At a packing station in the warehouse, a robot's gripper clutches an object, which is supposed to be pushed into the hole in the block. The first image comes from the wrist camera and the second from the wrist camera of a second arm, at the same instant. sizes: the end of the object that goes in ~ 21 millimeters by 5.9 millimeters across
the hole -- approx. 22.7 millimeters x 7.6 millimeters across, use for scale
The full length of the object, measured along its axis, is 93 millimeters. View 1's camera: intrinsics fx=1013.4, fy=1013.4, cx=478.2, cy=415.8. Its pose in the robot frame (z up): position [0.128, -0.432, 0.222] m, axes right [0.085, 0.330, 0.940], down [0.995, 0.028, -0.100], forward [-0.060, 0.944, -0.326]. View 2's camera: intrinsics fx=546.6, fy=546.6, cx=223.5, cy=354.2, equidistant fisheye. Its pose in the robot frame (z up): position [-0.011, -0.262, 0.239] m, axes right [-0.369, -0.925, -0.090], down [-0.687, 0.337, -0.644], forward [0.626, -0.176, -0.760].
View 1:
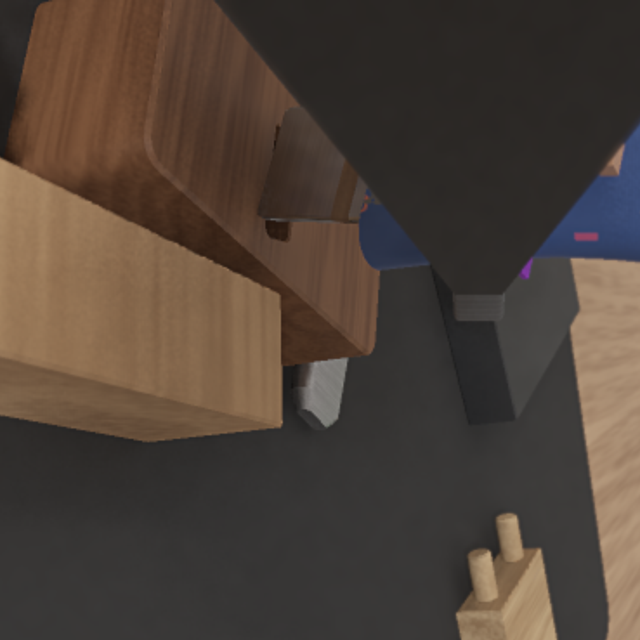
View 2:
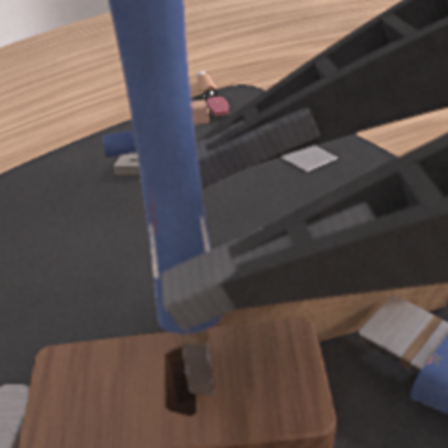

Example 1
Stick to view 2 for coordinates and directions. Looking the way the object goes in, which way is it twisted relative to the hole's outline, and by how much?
Counterclockwise, 4°

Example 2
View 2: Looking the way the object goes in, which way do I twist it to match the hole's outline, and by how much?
Clockwise, 4°

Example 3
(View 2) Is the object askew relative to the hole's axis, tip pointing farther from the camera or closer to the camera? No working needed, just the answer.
Closer

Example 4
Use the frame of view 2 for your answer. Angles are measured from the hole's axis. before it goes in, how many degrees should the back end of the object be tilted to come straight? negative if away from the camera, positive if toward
+12°

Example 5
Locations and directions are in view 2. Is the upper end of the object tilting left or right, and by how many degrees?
Right, 2 degrees

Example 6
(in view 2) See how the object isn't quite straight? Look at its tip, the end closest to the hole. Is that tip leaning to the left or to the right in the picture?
Left
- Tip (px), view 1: (280, 168)
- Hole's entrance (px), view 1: (282, 187)
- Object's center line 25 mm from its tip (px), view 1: (406, 169)
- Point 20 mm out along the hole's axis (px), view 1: (384, 166)
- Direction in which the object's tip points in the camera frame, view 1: [-0.91, -0.10, 0.40]
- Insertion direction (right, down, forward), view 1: [-0.94, 0.10, 0.33]
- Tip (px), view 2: (199, 370)
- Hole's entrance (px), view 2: (180, 378)
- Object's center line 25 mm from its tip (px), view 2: (186, 280)
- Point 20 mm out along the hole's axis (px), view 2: (167, 322)
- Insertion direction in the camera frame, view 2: [0.09, 0.64, 0.76]
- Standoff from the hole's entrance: 2 mm
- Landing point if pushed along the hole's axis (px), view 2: (200, 376)
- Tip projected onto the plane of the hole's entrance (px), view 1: (268, 171)

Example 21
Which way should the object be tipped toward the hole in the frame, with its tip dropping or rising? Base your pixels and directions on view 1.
dropping

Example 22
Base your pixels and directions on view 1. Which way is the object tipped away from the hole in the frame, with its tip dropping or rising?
rising

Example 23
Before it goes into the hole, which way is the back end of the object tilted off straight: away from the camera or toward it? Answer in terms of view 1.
The back end is tilted 8° toward the camera.

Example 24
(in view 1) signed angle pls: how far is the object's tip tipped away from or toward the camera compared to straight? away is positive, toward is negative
+8°

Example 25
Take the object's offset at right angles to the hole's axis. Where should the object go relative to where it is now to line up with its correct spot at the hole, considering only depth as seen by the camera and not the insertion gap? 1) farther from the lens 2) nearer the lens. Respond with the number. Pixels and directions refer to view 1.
1
